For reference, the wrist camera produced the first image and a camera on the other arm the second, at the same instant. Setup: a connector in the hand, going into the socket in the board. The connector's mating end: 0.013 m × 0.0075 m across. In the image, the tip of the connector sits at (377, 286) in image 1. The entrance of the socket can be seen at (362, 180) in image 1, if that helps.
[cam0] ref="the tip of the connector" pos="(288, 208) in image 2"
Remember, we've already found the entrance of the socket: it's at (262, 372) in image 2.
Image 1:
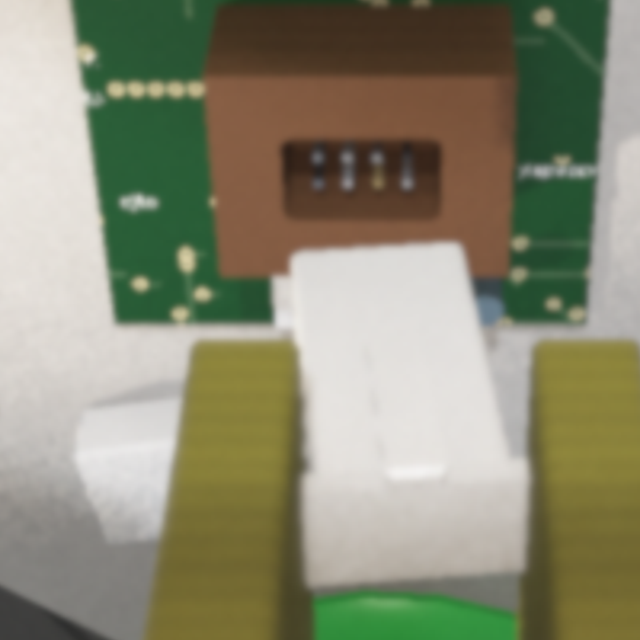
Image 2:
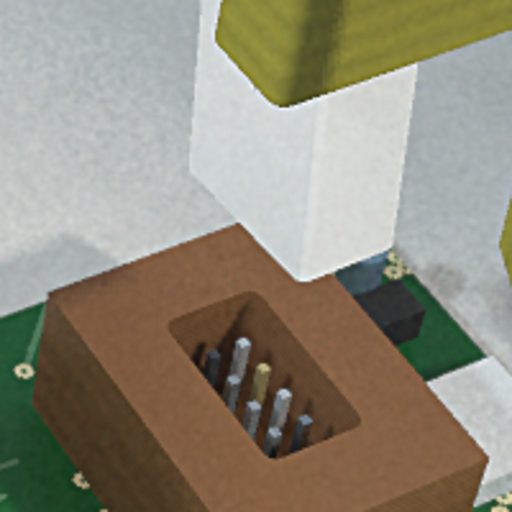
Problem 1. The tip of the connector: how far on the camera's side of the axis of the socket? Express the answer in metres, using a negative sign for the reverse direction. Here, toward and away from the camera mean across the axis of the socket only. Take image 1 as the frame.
-0.0003
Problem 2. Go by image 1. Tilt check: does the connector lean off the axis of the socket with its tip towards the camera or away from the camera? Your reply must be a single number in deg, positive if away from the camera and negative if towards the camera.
1
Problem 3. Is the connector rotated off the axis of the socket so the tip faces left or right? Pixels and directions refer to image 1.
left
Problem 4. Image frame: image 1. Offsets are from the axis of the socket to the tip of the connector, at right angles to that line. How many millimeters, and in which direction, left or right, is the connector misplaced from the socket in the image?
1.5 mm, right
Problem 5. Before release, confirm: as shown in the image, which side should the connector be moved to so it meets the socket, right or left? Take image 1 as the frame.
Left
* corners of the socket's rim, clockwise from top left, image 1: (279, 139), (442, 139), (441, 220), (284, 220)
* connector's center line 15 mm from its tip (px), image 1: (396, 406)
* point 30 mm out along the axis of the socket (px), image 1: (352, 410)
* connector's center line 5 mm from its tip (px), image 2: (294, 149)
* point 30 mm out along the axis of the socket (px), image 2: (338, 50)
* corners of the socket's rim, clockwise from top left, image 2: (162, 323), (255, 287), (366, 423), (270, 462)
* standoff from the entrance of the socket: 0.0146 m
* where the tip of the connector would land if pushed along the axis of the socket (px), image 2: (254, 355)
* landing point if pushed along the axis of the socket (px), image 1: (380, 184)
